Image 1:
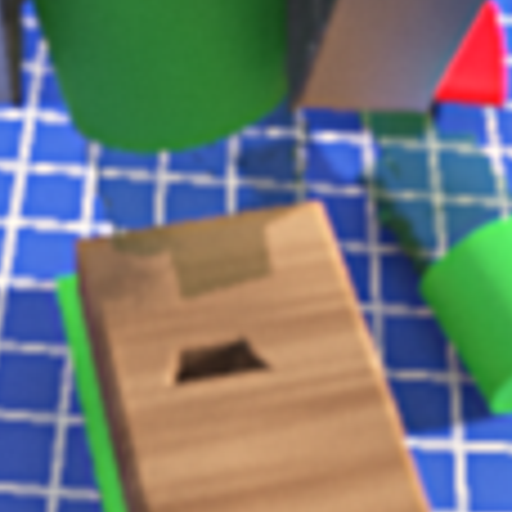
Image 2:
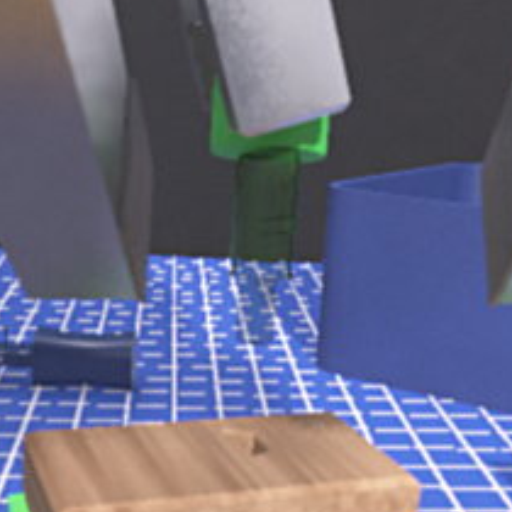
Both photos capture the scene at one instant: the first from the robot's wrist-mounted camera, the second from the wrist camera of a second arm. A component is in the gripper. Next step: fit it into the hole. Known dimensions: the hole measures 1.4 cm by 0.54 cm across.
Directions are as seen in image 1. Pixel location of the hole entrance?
[214, 359]
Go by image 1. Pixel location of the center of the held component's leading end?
[224, 276]
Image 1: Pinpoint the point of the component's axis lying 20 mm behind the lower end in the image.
[200, 171]
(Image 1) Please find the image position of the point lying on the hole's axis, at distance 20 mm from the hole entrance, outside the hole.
[226, 277]
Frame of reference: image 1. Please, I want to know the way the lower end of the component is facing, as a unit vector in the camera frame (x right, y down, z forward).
[0.21, 0.61, 0.76]
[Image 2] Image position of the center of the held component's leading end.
[255, 342]
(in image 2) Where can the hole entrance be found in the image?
[248, 441]
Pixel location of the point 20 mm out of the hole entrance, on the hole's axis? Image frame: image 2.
[254, 342]
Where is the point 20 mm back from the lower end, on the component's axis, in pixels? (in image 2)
[262, 235]
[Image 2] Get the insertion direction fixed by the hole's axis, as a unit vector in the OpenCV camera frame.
[-0.06, 0.94, 0.33]
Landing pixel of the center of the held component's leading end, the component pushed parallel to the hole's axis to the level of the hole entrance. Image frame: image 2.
[249, 441]
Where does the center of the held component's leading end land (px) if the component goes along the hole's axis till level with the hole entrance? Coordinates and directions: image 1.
[211, 358]
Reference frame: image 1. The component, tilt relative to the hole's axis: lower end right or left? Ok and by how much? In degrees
12 deg right
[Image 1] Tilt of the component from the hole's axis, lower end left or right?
right
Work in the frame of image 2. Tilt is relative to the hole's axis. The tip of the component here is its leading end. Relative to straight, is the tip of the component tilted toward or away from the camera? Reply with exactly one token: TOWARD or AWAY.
TOWARD
